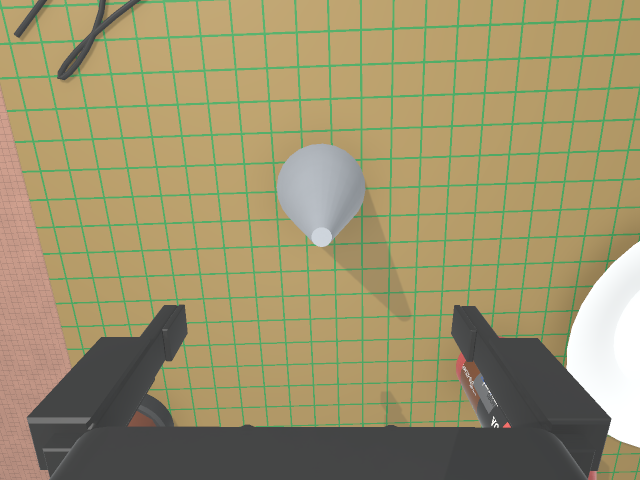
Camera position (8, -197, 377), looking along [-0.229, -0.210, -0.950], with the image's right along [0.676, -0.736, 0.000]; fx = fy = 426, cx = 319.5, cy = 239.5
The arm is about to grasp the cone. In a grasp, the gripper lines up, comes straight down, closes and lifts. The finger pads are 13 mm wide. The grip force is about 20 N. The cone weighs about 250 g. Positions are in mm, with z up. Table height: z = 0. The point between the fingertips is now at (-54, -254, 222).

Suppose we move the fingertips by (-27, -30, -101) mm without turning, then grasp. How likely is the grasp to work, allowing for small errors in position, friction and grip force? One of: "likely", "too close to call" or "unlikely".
unlikely

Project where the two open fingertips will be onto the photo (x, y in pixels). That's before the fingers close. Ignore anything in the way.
(243, 298) and (406, 299)

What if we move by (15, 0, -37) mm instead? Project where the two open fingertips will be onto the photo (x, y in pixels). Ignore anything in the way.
(228, 261) and (452, 261)

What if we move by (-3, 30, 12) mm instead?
(105, 289) and (399, 290)

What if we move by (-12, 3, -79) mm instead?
(210, 263) and (393, 264)

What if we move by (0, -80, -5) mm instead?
(330, 419) and (566, 420)
